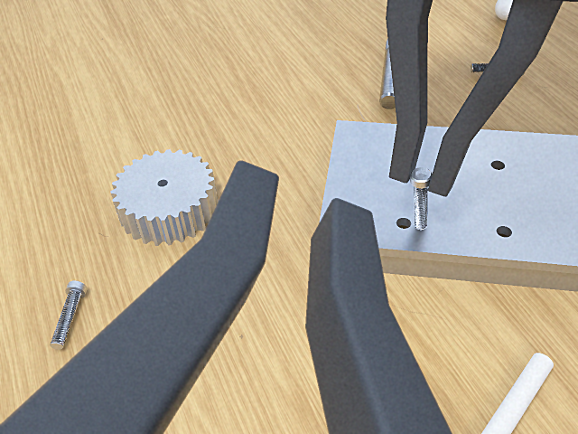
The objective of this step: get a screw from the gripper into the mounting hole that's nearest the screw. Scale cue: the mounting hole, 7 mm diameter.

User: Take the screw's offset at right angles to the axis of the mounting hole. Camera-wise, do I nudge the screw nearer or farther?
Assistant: farther
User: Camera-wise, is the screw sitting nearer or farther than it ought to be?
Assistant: nearer
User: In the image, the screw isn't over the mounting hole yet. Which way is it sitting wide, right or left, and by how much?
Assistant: Right, 8 mm
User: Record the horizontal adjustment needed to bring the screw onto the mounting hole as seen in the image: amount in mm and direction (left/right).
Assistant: 8 mm left
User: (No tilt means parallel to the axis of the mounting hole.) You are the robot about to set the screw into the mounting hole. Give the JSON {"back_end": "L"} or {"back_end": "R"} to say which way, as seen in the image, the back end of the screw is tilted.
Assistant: {"back_end": "L"}
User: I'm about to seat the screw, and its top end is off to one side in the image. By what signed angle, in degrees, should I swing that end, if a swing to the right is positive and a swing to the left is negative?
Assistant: 6°
